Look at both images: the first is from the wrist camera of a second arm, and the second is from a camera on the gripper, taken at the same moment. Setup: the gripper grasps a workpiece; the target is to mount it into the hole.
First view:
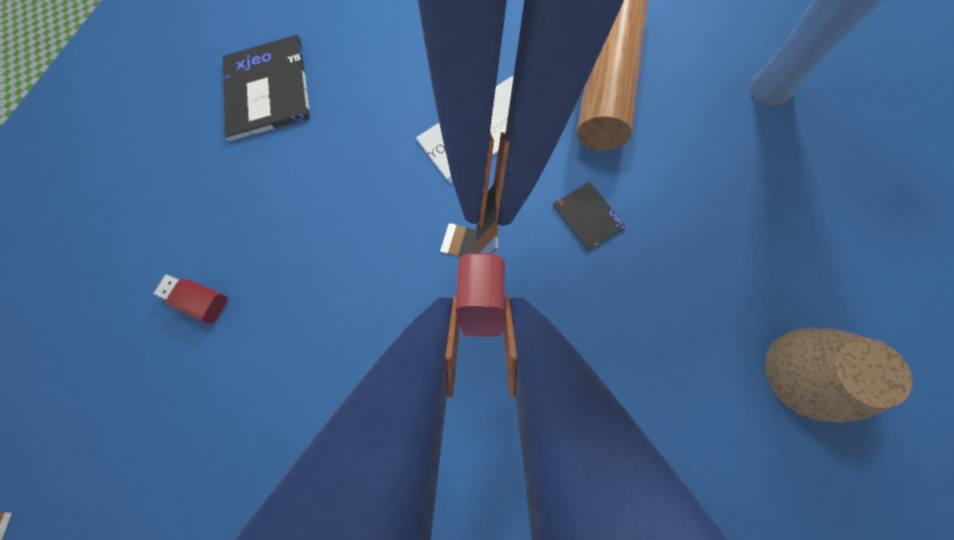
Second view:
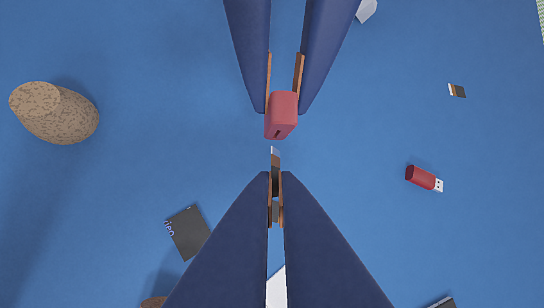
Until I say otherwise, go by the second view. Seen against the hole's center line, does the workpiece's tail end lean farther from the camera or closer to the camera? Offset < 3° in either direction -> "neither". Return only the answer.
neither
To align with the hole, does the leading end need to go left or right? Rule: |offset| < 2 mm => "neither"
neither
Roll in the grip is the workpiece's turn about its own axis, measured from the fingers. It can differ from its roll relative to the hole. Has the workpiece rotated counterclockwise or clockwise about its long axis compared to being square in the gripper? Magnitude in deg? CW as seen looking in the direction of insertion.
Counterclockwise, 15°
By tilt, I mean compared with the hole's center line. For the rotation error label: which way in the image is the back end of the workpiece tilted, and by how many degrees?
Right, 2°
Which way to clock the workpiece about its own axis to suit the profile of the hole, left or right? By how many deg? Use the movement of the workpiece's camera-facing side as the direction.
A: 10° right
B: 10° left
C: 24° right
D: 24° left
C
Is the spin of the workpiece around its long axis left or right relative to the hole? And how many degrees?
Left, 24°
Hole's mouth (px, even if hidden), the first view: (484, 279)
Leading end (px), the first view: (486, 257)
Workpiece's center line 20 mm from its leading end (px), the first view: (486, 207)
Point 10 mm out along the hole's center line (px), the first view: (485, 252)
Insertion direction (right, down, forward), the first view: [-0.03, 0.91, -0.40]
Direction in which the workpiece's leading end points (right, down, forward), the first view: [0.00, 0.91, -0.40]
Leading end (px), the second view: (275, 148)
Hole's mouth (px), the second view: (276, 134)
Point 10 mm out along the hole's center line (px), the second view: (276, 152)
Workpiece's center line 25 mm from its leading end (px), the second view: (276, 195)
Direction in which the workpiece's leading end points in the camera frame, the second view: [-0.01, -0.99, 0.17]
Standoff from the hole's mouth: 0.8 cm
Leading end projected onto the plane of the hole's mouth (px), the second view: (275, 134)
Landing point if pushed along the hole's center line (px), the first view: (485, 279)
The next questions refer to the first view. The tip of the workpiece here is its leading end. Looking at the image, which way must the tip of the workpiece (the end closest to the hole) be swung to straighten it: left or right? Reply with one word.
left
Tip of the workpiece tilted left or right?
Right
